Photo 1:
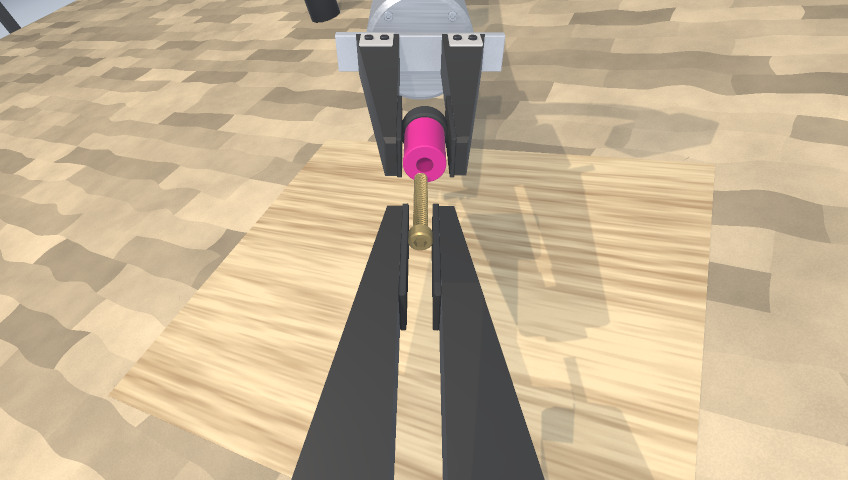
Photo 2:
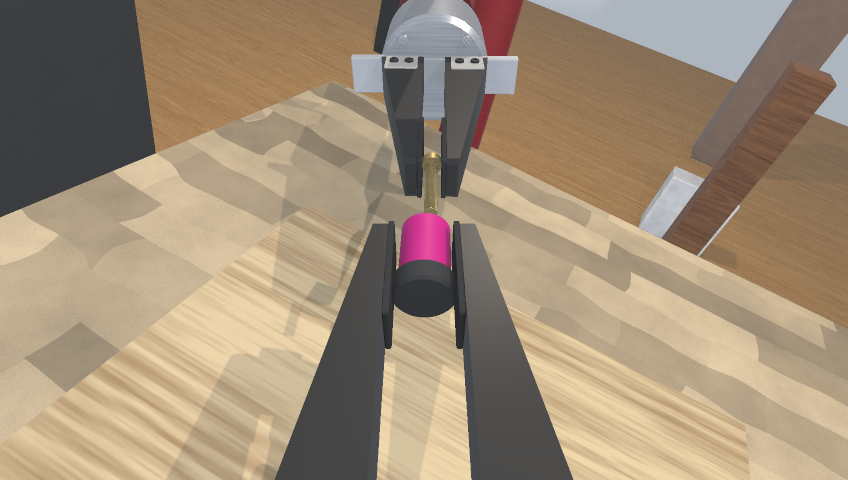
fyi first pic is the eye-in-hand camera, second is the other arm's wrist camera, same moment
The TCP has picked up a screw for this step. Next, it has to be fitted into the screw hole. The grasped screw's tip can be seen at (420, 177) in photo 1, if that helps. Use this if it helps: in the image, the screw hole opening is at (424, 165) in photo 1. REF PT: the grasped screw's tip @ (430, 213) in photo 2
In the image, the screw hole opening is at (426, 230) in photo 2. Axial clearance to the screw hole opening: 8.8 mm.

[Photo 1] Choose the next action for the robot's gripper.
Move the screw 1.4 mm right. Then push it straight in.
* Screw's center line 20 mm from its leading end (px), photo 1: (420, 213)
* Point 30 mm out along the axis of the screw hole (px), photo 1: (424, 215)
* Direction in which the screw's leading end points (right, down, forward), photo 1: [0.00, -0.69, 0.73]
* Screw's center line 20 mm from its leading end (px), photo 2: (431, 180)
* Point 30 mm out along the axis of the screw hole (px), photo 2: (427, 177)
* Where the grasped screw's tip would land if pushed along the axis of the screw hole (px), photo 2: (430, 230)
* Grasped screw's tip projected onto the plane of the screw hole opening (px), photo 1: (420, 164)
